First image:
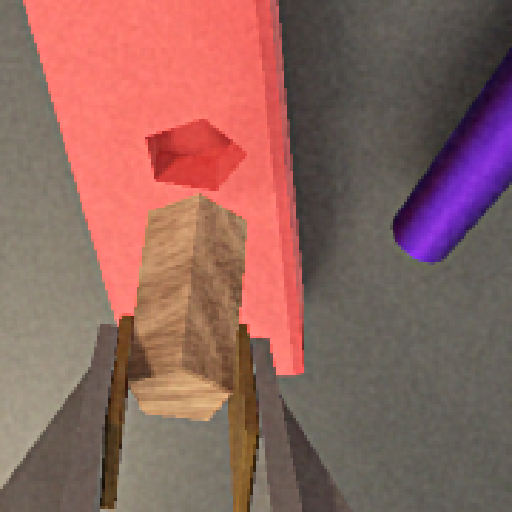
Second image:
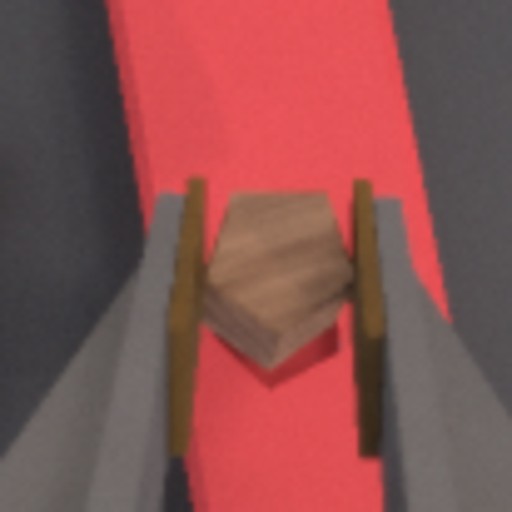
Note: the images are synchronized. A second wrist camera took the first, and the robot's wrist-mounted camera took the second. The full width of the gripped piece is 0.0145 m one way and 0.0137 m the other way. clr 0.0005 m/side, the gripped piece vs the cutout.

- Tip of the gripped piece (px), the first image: (197, 223)
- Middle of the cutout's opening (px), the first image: (193, 156)
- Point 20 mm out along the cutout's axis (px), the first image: (187, 260)
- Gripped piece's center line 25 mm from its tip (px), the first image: (180, 372)
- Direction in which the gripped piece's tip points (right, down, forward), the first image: [0.10, -0.84, 0.54]
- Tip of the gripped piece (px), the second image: (268, 301)
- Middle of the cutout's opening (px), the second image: (278, 319)
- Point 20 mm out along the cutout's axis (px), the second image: (279, 306)
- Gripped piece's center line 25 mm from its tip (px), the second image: (278, 262)
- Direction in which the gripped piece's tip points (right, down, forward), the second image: [-0.03, 0.22, 0.98]
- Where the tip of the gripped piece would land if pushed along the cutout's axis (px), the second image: (268, 309)
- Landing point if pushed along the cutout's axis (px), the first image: (201, 162)
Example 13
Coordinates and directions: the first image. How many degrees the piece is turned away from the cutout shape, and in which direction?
8° counterclockwise
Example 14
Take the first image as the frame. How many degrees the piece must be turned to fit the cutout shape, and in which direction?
8° clockwise
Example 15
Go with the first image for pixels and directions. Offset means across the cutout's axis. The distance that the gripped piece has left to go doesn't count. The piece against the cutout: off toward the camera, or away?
away
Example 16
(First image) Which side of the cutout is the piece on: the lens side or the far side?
the far side
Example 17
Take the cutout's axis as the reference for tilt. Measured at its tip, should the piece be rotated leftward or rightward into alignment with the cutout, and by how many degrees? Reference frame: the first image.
Leftward, 2°
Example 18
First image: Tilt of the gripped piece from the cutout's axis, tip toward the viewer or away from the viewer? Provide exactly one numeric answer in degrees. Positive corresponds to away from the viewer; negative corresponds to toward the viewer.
-4
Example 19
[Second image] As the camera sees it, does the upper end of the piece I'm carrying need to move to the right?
No
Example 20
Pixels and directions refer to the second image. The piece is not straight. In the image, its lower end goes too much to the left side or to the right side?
left
